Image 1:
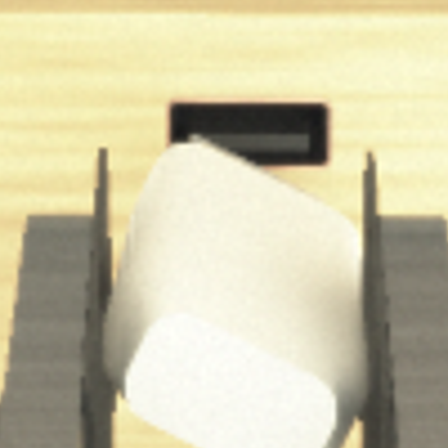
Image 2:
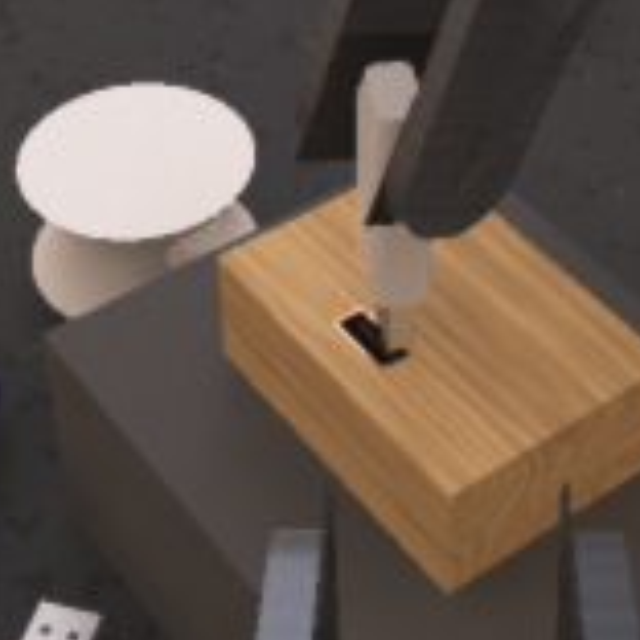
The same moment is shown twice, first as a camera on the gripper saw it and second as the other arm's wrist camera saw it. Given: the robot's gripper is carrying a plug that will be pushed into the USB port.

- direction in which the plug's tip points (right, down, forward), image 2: [0.01, 0.76, 0.65]
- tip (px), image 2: (393, 322)
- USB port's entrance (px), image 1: (249, 133)
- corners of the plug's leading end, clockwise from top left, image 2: (373, 296), (400, 293), (414, 348), (386, 352)
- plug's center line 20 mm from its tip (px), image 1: (242, 262)
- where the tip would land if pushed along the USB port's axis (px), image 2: (393, 327)
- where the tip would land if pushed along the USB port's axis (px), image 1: (248, 187)
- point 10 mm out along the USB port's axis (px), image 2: (371, 294)
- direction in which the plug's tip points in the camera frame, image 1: [0.07, -0.03, 1.00]
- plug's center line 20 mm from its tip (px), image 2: (393, 234)
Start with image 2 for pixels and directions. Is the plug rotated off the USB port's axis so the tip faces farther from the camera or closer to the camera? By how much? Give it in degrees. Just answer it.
2.1 degrees farther
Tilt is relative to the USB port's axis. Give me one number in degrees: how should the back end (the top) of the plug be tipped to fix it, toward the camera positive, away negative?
-2.1°
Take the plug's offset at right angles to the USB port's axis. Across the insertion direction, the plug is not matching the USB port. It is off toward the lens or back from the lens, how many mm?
Back from the lens, 2 mm.
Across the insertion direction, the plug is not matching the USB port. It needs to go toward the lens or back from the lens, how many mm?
Toward the lens, 2 mm.
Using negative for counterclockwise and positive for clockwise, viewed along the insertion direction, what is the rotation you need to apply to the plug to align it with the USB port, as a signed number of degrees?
-26.3°
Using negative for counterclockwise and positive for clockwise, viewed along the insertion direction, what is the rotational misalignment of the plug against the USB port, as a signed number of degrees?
+26.3°
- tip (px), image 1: (248, 191)
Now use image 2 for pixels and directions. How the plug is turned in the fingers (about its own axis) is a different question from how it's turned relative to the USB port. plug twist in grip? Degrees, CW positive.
+26.3°
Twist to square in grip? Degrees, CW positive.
-26.3°
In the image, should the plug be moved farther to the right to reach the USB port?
No
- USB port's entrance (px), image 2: (371, 338)
